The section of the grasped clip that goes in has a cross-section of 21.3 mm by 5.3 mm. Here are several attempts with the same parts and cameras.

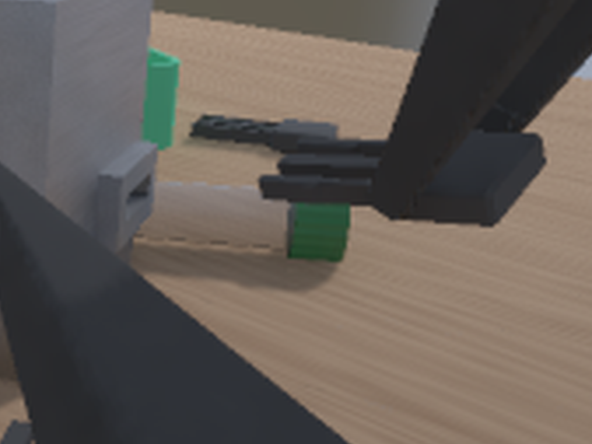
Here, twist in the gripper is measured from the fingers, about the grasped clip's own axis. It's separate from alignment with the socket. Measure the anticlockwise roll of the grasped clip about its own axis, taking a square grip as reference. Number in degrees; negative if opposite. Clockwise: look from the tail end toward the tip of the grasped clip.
17

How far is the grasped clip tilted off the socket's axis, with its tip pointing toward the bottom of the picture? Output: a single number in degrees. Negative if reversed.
3

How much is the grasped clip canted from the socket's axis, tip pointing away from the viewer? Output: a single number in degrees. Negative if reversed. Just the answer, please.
25
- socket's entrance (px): (138, 196)

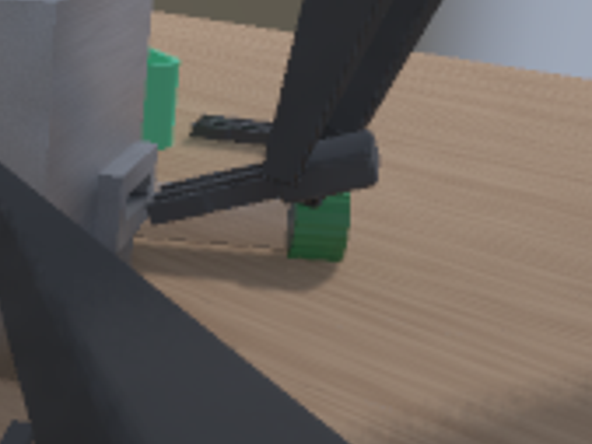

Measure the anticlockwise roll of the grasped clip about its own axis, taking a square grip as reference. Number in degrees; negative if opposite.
26

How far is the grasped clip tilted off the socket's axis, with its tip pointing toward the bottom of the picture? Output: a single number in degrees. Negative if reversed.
20

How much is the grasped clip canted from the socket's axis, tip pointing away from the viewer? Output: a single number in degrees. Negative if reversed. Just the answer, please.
3
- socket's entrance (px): (138, 196)

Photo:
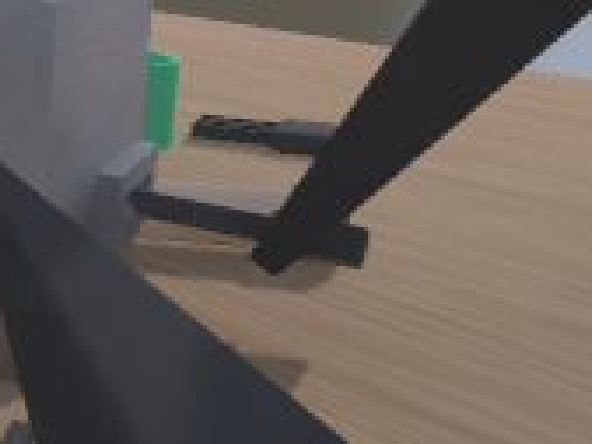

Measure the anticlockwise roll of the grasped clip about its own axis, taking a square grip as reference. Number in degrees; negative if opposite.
-18

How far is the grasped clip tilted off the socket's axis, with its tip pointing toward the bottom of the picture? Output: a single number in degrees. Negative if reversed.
-4

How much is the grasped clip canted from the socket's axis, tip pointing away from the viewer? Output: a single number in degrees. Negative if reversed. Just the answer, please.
-1
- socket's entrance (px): (138, 196)

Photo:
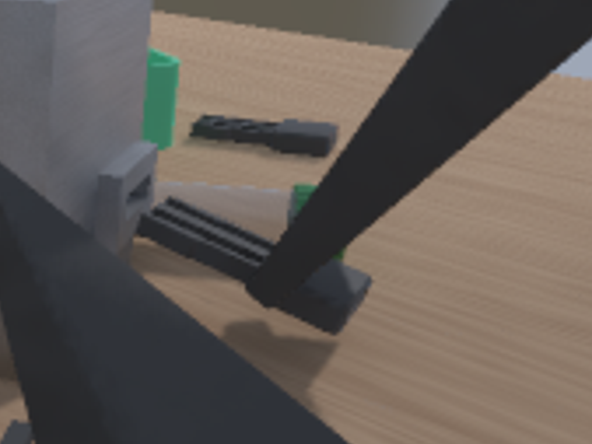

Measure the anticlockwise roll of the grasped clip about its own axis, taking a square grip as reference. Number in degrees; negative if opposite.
8

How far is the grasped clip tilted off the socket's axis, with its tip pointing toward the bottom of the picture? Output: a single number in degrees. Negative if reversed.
-17

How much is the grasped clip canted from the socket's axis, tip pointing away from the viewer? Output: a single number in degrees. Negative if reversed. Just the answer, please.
3
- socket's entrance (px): (138, 196)

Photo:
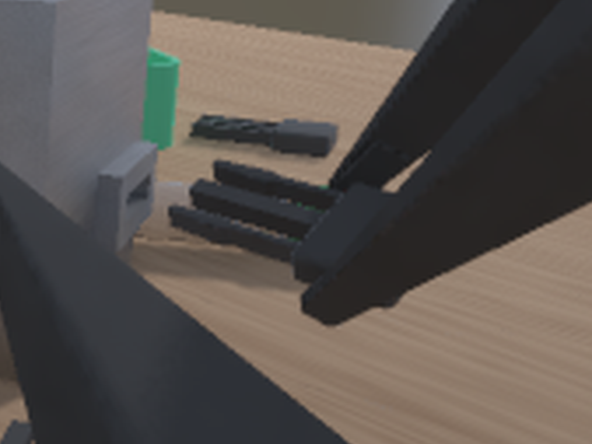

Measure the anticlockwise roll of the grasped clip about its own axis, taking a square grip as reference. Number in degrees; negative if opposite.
-2

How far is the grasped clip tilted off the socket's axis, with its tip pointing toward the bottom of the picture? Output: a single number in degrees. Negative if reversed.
-8

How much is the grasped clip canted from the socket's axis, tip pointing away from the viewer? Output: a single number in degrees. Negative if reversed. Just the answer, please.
20
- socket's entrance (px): (138, 196)

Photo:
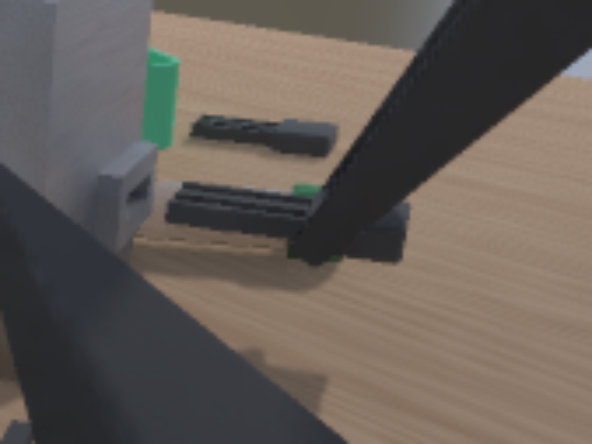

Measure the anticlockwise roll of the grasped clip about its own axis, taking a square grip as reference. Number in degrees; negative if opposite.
0

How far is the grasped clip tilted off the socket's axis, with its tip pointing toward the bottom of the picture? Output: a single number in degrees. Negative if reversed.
0

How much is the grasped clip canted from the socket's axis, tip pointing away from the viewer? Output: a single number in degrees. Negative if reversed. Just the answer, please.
0
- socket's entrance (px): (138, 196)

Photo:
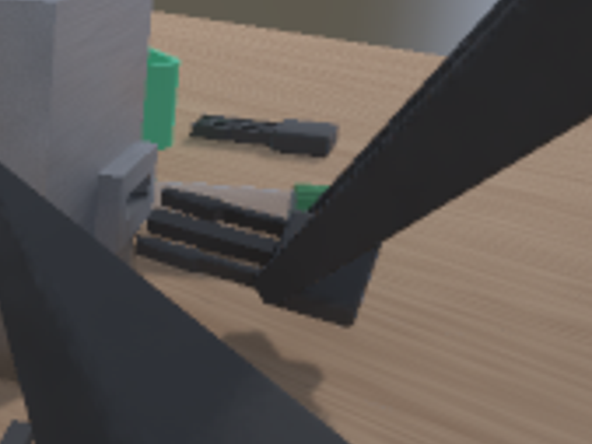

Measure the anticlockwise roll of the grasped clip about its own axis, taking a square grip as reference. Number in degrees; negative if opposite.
27

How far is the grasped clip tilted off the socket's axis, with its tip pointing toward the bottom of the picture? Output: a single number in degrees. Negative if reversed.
-7

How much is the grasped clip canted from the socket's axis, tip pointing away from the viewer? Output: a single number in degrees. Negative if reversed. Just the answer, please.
1
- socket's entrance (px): (138, 196)

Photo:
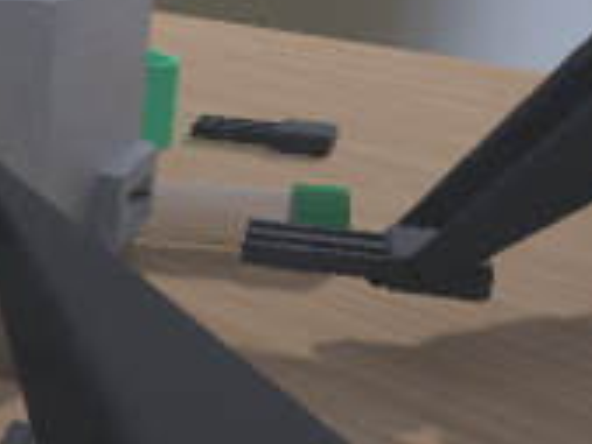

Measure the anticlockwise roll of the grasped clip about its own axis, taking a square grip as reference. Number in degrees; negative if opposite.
22

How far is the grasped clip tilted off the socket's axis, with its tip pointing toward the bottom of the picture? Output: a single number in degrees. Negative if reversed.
2

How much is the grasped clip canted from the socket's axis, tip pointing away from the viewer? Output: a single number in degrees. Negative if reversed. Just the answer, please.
-5
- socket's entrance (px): (138, 196)
